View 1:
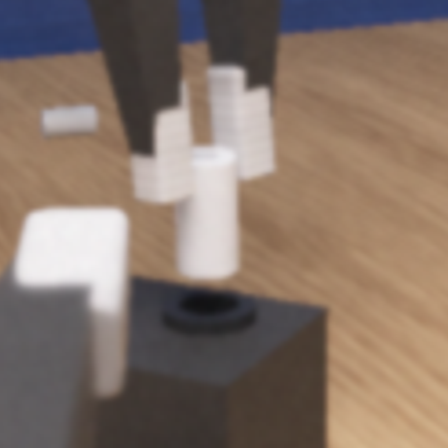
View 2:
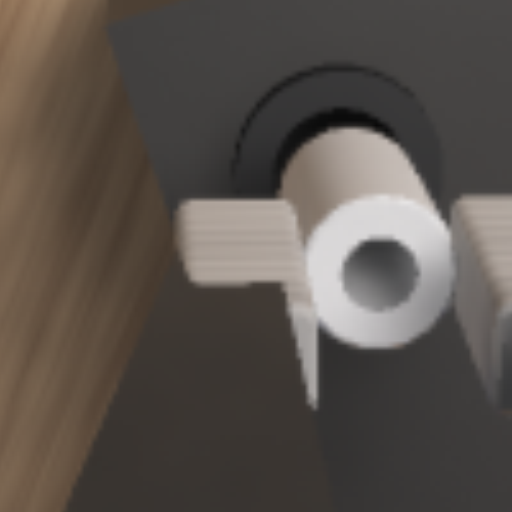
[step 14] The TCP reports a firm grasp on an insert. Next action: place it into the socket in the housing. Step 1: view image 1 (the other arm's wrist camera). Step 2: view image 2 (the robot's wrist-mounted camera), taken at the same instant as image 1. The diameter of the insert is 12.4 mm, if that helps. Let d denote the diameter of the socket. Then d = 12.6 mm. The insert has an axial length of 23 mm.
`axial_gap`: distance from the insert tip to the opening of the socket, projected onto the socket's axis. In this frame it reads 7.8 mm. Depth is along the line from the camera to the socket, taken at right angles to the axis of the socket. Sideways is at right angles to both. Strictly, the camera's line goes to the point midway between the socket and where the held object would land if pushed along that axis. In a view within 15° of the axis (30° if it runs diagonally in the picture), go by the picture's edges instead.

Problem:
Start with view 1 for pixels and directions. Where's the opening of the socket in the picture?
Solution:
(208, 304)
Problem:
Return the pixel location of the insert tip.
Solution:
(207, 267)
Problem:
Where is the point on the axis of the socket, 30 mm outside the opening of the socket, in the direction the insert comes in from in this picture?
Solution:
(204, 160)
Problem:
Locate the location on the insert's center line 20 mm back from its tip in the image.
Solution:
(205, 170)
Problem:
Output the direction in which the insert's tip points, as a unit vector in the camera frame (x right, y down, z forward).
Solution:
[0.01, 0.93, 0.37]
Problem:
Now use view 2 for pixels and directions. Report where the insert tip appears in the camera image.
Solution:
(348, 196)
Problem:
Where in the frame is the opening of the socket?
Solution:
(340, 174)
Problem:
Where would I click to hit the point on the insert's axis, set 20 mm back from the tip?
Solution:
(375, 262)
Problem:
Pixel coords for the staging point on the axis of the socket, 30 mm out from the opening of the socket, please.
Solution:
(378, 271)
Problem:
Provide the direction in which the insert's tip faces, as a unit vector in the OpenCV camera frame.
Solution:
[-0.06, -0.34, 0.94]
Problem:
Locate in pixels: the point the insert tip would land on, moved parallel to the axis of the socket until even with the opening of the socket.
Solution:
(340, 174)
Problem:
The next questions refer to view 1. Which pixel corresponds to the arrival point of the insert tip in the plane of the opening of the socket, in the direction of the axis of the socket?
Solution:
(209, 304)
